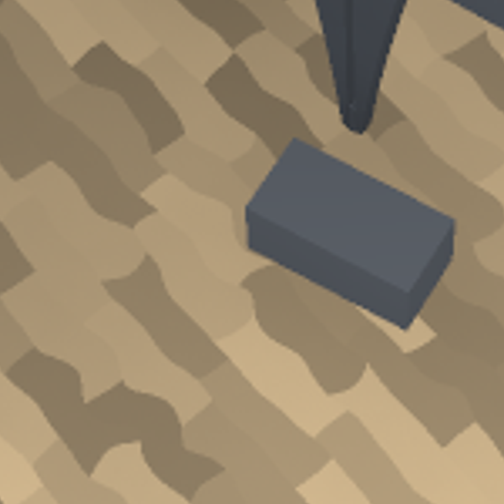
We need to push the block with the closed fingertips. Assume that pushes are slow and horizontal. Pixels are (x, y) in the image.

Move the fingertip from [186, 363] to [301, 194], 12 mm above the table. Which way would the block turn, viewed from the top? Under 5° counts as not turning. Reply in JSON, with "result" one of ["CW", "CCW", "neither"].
{"result": "CW"}
